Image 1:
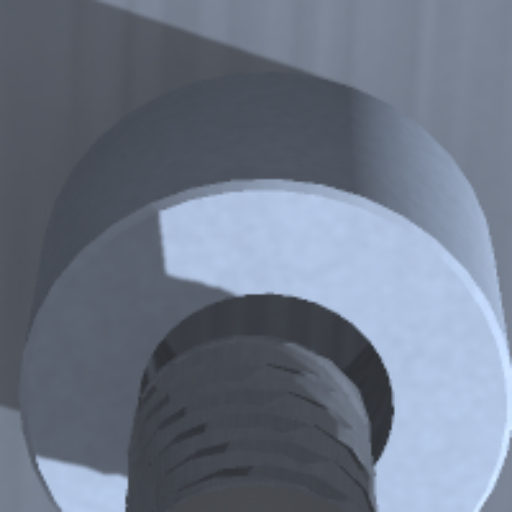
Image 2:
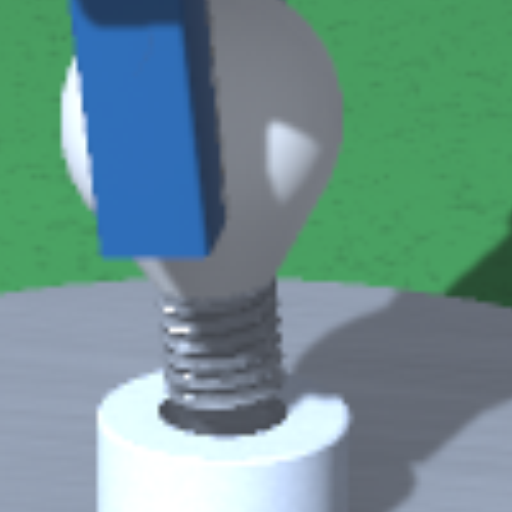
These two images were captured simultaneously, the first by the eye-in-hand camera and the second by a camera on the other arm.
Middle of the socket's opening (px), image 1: [265, 407]
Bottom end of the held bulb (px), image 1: [249, 429]
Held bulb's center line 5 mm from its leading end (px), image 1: [251, 494]
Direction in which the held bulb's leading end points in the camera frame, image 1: [0.00, -0.38, 0.92]
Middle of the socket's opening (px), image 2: [223, 411]
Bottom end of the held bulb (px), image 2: [225, 388]
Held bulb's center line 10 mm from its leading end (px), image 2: [216, 293]
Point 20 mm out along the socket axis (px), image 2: [226, 217]
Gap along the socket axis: 2 mm
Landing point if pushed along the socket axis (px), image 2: [225, 408]
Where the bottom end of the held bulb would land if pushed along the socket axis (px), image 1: [249, 406]
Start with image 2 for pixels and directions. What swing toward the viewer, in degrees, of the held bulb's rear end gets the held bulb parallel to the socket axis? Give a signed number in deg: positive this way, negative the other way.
-1
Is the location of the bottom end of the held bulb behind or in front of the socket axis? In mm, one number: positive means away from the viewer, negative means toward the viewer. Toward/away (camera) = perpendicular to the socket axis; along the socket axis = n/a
1
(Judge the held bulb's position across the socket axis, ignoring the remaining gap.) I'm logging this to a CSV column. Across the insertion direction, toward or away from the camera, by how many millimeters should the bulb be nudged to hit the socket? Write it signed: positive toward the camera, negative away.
1
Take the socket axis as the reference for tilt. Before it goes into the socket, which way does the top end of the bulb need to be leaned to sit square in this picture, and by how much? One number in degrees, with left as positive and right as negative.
-5°
